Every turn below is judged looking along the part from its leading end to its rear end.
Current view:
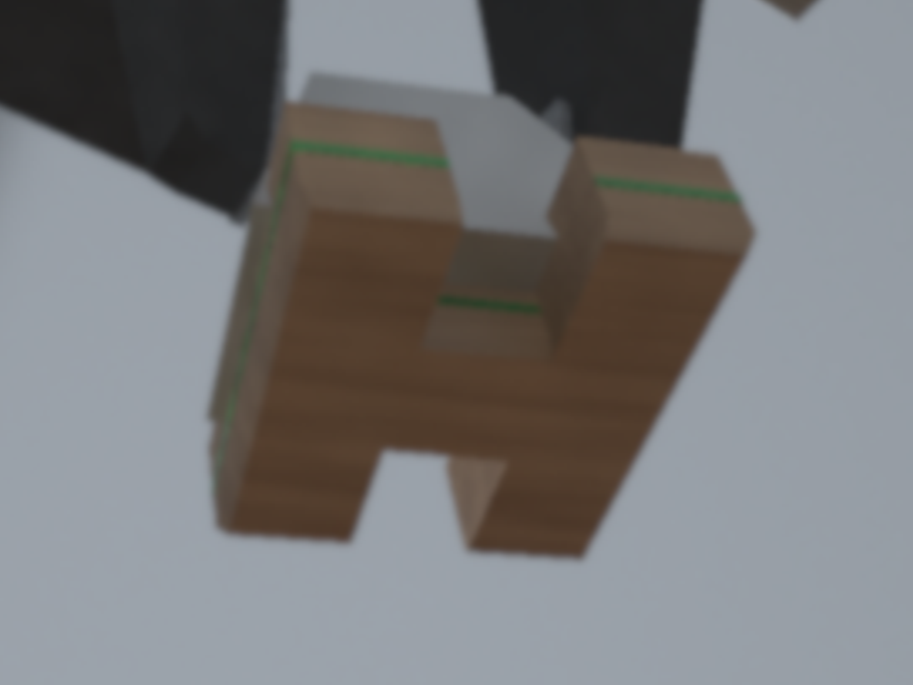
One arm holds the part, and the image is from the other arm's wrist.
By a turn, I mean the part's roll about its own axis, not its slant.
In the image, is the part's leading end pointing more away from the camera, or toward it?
Toward
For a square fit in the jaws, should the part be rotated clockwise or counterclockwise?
Clockwise
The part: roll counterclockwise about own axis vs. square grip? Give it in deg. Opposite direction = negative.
18
